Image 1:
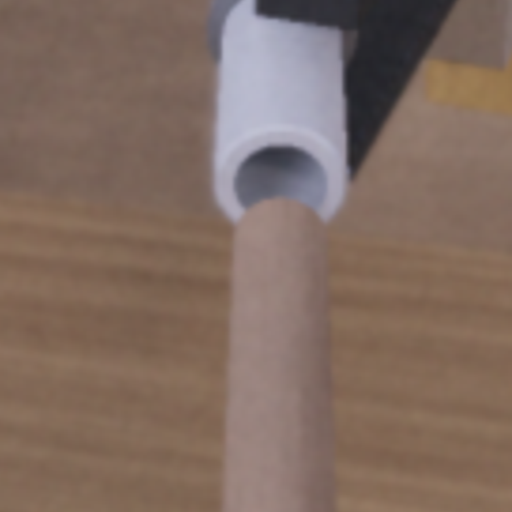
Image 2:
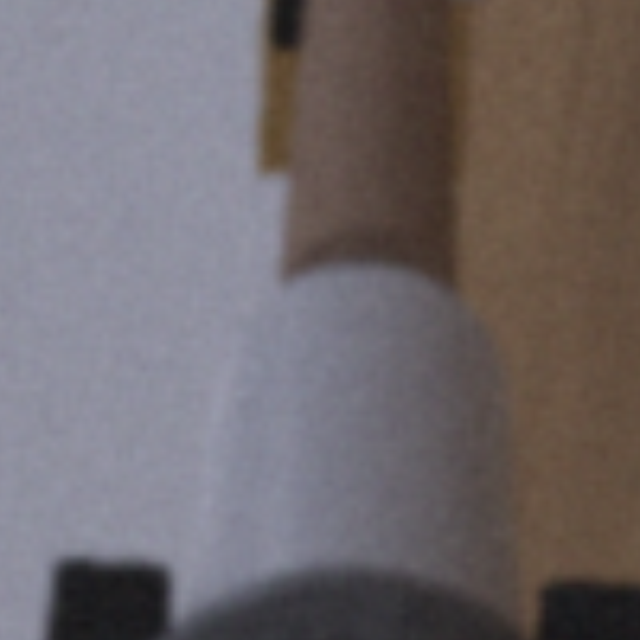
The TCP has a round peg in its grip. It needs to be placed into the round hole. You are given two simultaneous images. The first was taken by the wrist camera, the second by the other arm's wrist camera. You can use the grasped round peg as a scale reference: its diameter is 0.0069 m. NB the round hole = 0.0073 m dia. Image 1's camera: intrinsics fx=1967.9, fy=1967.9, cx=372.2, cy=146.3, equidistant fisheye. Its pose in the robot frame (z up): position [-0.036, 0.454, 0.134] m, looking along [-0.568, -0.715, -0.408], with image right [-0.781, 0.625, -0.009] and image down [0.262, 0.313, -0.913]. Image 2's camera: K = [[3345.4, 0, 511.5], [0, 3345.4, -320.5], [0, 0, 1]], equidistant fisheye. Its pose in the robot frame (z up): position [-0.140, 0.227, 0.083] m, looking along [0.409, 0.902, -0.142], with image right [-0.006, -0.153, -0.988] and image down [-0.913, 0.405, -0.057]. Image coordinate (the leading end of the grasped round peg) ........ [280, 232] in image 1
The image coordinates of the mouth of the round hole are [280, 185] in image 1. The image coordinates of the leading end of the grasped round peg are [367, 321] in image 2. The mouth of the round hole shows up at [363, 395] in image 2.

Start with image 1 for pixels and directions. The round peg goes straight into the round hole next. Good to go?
Yes. It's lined up and straight, so guide it straight in.
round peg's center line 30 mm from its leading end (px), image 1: [279, 492]
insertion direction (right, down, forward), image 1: [-0.04, -0.50, 0.87]
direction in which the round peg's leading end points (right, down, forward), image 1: [-0.04, -0.50, 0.87]
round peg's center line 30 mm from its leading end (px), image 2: [375, 62]
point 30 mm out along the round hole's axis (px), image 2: [375, 111]
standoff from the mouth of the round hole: 7 mm
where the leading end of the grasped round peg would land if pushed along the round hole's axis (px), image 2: [364, 395]
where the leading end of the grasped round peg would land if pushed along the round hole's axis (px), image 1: [280, 185]
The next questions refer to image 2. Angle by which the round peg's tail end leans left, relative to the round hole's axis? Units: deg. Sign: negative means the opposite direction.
0
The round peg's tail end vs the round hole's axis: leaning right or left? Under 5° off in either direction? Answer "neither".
neither
